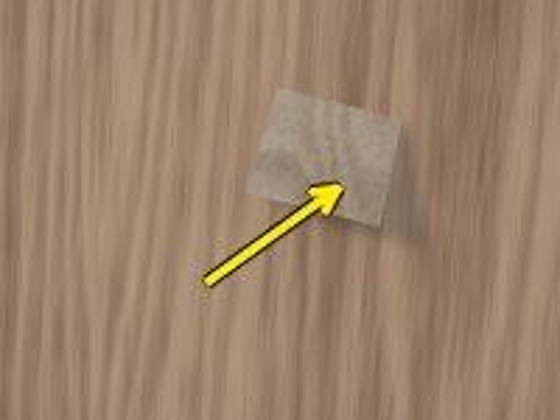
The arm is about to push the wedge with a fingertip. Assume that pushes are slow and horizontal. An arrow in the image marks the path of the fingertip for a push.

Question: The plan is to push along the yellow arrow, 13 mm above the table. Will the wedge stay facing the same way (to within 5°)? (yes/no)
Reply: no
